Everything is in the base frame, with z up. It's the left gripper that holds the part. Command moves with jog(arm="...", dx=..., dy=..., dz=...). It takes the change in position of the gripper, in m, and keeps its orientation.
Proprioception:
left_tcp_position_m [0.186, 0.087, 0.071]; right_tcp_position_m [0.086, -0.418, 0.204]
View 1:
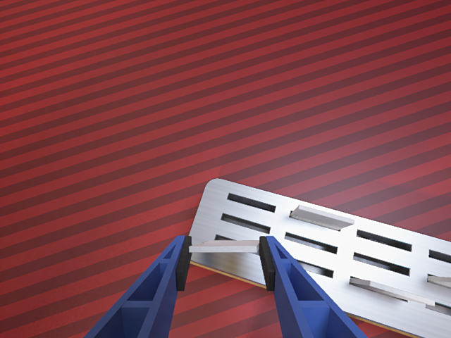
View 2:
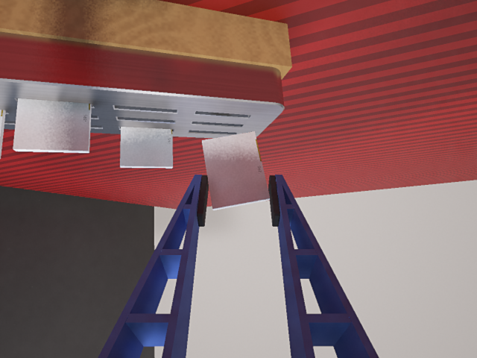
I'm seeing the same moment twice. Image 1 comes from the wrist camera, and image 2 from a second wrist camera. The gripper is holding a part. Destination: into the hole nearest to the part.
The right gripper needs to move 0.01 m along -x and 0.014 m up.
jog(arm="right", dx=-0.010, dy=0.000, dz=0.014)

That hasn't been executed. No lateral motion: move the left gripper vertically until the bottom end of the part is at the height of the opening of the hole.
jog(arm="left", dx=0.000, dy=0.000, dz=-0.010)
